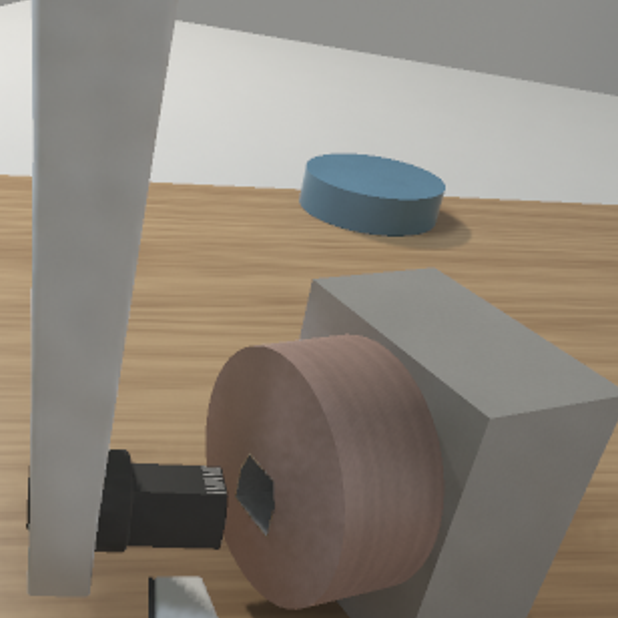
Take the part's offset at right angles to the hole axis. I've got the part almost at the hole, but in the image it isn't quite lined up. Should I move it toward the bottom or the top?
top
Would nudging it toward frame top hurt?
No
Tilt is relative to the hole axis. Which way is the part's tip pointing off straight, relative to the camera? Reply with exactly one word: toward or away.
toward
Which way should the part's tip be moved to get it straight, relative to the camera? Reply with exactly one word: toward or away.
away
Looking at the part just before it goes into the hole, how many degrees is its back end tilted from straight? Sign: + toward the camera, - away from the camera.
-14°
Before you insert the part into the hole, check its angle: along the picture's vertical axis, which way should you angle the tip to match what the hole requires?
Up
